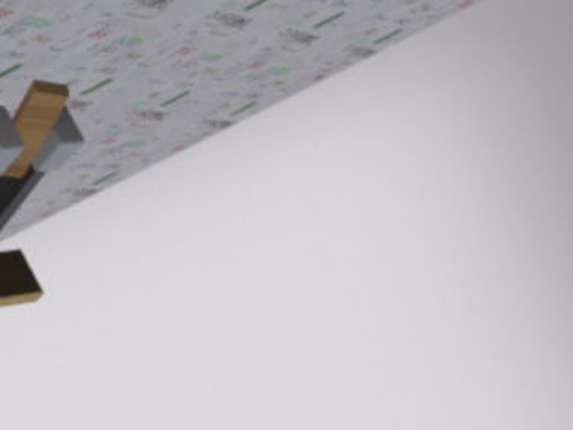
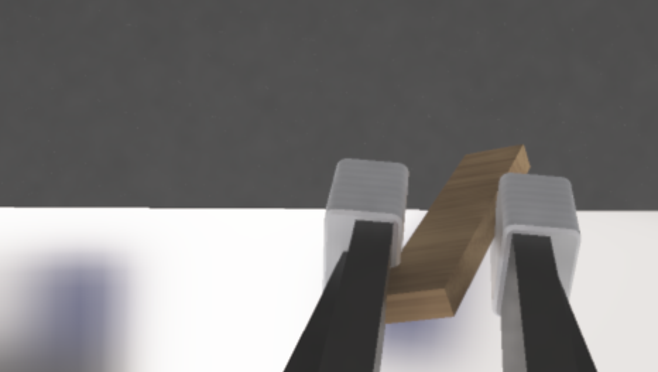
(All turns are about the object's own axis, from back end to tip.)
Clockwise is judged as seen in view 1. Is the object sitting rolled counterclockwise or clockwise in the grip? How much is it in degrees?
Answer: clockwise, 23°

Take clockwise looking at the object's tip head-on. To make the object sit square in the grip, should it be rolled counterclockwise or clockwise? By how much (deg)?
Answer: counterclockwise, 23°

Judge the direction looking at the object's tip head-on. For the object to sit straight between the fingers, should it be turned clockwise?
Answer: no

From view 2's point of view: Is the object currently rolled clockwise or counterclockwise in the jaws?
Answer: counterclockwise
